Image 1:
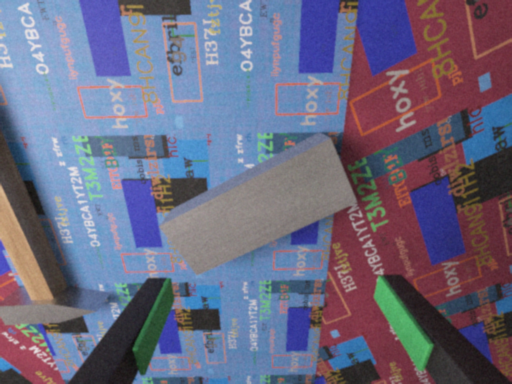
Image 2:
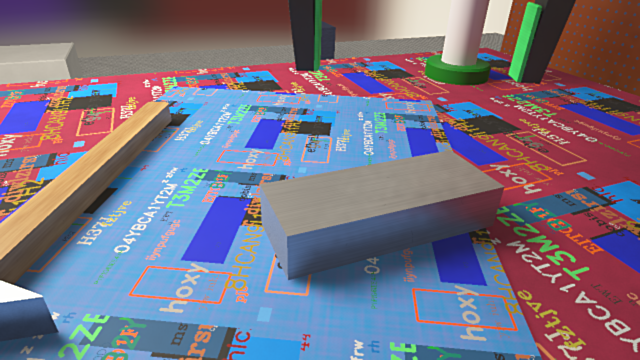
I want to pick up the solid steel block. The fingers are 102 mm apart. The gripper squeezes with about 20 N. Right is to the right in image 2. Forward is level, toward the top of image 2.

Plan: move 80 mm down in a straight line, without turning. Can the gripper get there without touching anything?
No
